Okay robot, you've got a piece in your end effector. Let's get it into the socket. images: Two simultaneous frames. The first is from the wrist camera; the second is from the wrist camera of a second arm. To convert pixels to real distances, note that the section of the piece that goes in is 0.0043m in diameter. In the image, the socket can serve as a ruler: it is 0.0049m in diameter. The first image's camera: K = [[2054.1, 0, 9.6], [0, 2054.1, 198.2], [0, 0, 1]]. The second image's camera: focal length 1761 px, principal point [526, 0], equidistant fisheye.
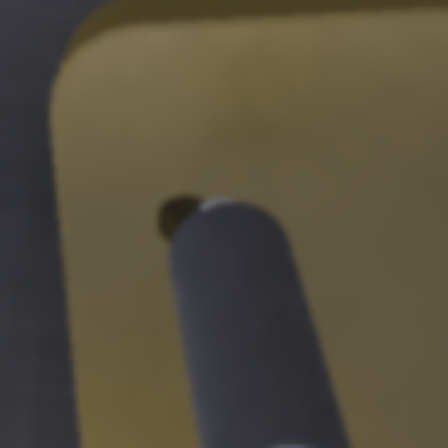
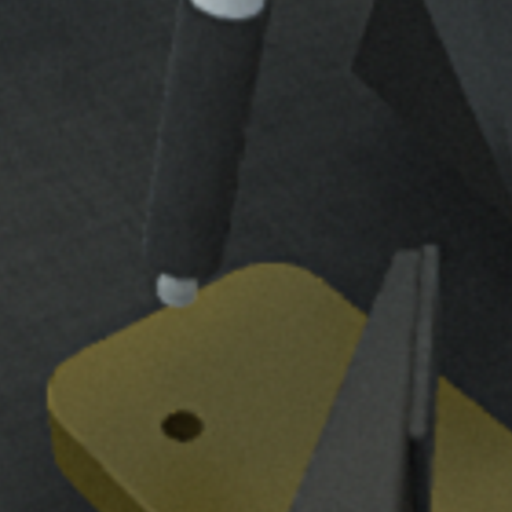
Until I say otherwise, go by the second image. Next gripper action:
Tilt the piece's rear end 8° left, pivoting on its leading end. Move the piece 7.0 mm to the near side. Then guide it straight in.
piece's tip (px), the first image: [221, 222]
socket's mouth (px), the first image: [185, 221]
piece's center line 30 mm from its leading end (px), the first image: [267, 416]
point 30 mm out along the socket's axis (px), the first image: [164, 378]
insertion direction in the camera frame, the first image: [0.13, -0.37, 0.92]
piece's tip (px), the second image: [176, 294]
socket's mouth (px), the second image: [182, 425]
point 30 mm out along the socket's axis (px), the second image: [177, 232]
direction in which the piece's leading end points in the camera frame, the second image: [-0.24, 0.84, 0.48]
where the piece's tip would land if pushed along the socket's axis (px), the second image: [179, 383]
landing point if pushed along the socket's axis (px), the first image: [227, 157]
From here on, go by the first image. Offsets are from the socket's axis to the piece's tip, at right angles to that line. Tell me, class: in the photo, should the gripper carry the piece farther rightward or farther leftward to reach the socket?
It should carry it farther leftward.
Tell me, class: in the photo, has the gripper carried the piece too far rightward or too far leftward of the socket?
It has carried it too far rightward.
